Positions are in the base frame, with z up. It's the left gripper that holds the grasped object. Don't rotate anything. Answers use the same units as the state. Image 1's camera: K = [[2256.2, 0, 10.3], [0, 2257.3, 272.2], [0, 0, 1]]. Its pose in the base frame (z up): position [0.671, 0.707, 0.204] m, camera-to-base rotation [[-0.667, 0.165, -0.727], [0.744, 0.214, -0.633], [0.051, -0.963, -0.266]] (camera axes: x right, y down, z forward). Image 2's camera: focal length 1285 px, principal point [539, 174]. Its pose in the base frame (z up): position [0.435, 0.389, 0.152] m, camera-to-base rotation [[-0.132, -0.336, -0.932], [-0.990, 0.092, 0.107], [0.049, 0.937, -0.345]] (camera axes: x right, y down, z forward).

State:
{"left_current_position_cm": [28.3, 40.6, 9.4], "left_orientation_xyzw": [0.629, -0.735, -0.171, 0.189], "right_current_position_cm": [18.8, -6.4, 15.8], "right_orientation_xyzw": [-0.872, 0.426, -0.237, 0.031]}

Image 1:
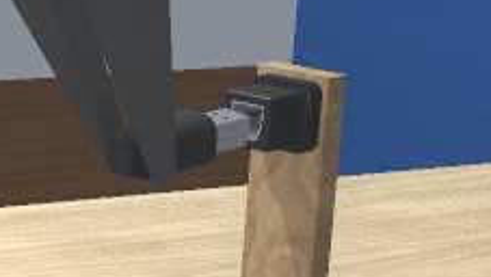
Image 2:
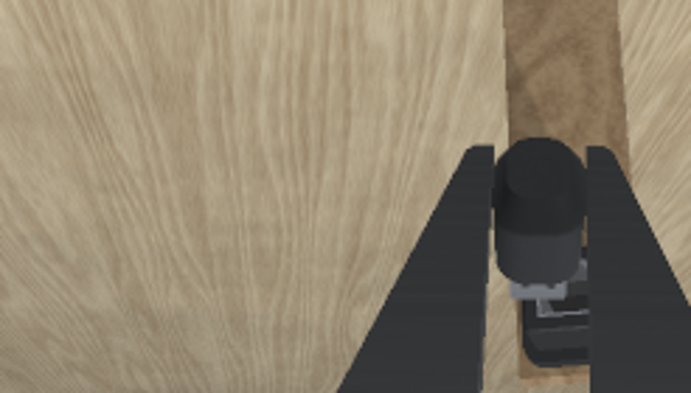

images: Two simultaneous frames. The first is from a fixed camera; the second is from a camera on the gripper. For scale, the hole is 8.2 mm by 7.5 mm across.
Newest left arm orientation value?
[0.629, -0.735, -0.171, 0.189]

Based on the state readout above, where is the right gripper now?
[18.8, -6.4, 15.8]

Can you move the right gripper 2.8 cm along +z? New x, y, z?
[18.8, -6.4, 18.6]
